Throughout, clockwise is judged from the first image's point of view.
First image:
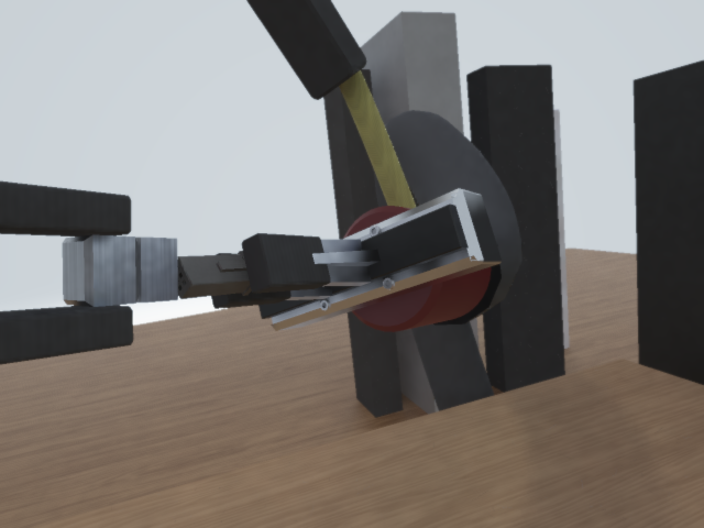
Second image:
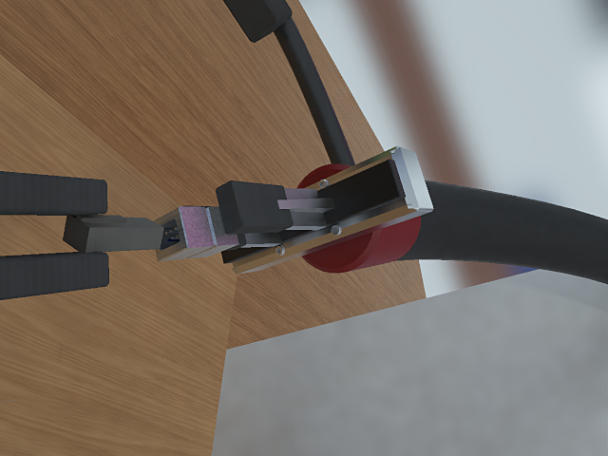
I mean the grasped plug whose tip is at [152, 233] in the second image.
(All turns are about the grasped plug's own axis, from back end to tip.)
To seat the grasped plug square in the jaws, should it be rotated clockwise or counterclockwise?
clockwise
